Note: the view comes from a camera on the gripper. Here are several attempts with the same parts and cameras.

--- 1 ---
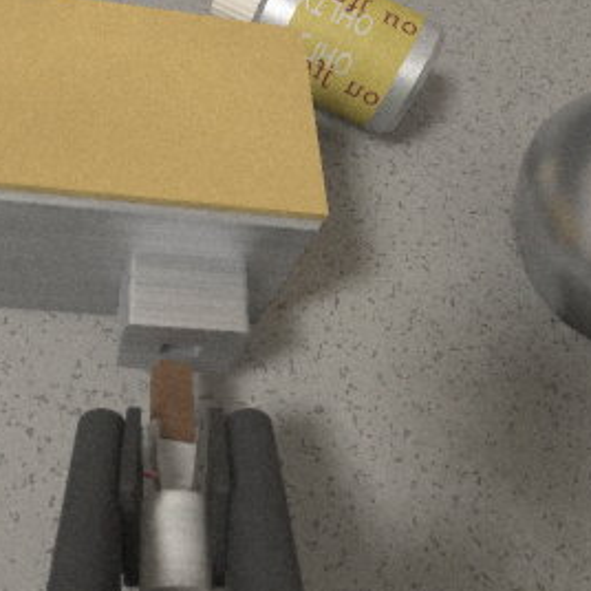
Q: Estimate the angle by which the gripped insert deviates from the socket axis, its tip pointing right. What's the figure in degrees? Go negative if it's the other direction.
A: -1.3
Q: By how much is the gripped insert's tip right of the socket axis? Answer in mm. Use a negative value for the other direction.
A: -1.5

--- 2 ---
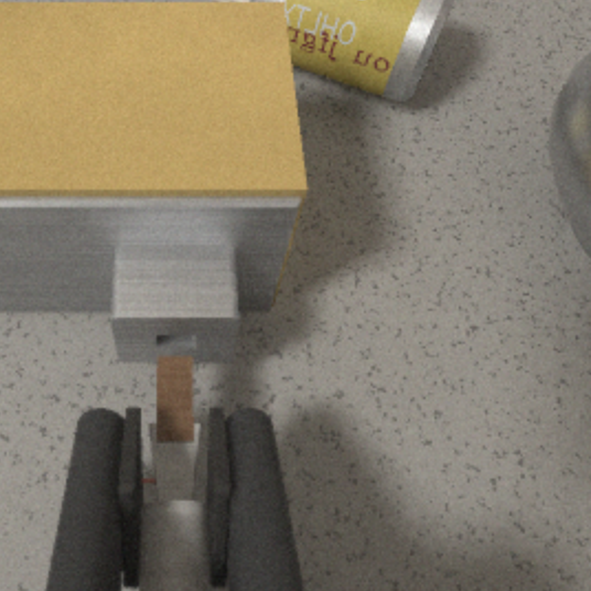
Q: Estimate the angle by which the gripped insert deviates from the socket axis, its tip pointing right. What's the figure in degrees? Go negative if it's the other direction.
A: 0.0
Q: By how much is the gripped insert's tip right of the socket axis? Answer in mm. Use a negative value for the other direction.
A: 0.0

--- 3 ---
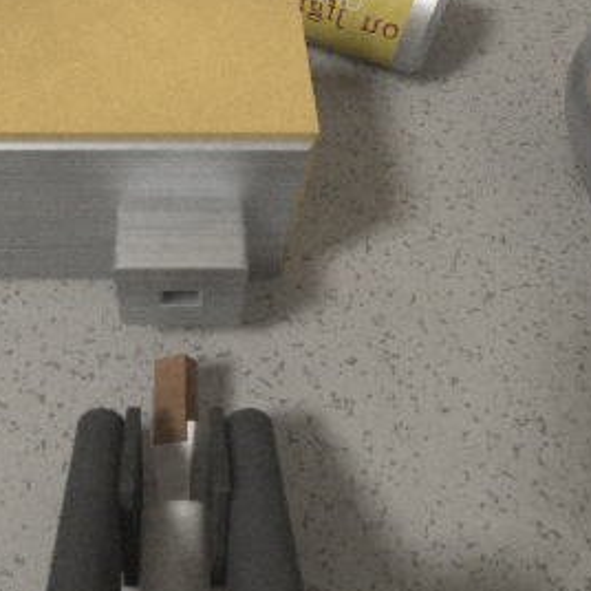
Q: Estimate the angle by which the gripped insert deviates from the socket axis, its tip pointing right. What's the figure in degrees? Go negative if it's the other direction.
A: +0.4
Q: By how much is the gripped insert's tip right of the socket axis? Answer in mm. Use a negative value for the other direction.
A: -0.8

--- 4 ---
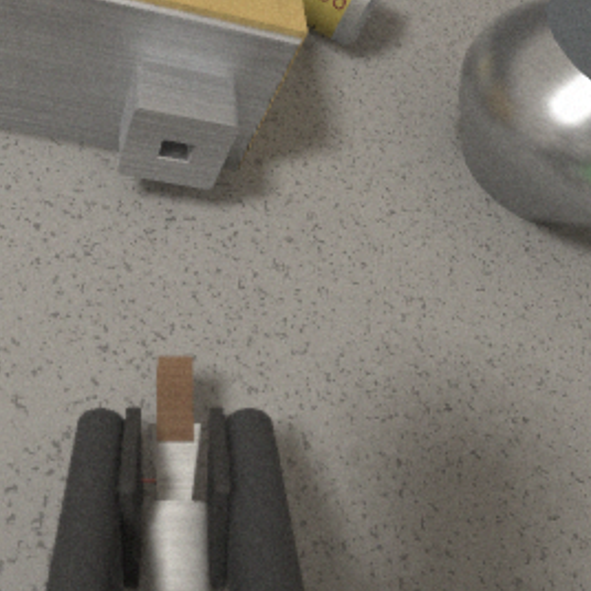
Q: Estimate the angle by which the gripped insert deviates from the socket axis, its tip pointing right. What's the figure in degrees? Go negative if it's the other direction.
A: -0.2
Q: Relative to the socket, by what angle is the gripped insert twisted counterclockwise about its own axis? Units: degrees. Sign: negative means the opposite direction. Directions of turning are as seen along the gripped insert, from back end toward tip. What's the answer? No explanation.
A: +14.6
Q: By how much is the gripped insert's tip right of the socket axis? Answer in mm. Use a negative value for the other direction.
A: 0.0
